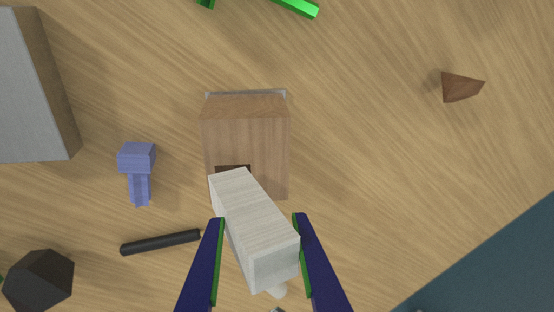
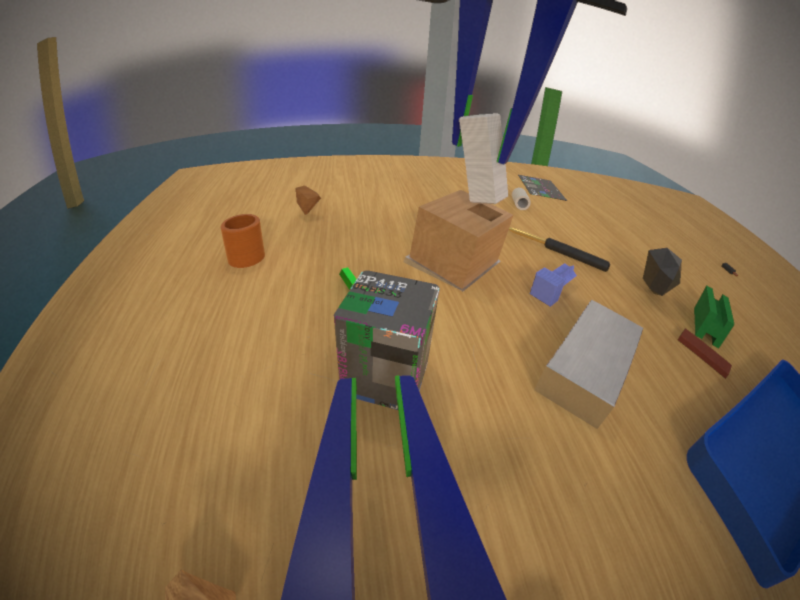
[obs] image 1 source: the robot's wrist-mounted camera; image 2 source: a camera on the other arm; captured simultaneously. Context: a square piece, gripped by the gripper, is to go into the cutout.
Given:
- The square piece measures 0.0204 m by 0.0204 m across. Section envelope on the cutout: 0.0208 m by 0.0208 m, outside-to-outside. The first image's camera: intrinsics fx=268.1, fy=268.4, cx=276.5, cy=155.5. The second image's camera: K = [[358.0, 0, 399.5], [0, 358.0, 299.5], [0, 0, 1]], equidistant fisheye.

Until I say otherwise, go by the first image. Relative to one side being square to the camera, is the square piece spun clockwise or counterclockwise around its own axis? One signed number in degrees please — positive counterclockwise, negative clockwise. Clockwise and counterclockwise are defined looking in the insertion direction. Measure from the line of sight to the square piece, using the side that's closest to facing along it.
-20

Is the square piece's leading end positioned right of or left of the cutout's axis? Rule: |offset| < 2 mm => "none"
left

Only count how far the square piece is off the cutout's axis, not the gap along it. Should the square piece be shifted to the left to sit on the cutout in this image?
No

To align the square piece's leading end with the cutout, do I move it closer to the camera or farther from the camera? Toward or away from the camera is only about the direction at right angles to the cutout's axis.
farther

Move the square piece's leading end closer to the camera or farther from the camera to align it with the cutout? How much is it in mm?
4 mm farther

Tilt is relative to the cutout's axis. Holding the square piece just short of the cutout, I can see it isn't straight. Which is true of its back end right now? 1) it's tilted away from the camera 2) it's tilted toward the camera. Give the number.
2

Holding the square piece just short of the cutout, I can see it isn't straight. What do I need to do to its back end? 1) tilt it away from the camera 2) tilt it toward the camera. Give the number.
1

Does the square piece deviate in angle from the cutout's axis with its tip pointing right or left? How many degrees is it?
21° left

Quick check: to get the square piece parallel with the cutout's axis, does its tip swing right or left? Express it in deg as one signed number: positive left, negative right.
-21
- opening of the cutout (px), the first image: [233, 179]
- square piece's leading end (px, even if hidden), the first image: [228, 185]
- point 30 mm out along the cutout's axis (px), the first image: [230, 214]
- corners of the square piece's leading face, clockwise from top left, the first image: [209, 175], [242, 167], [244, 194], [213, 203]
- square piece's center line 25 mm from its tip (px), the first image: [243, 212]
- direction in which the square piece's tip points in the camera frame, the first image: [-0.44, -0.41, 0.80]
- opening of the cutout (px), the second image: [485, 211]
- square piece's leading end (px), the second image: [489, 200]
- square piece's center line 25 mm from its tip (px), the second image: [486, 165]
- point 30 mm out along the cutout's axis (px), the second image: [496, 175]
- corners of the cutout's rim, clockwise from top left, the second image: [466, 209], [480, 202], [503, 214], [491, 221]
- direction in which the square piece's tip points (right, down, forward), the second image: [0.17, 0.86, 0.48]
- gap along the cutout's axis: 12 mm
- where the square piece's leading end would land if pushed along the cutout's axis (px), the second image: [485, 214]
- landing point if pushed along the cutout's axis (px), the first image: [229, 173]
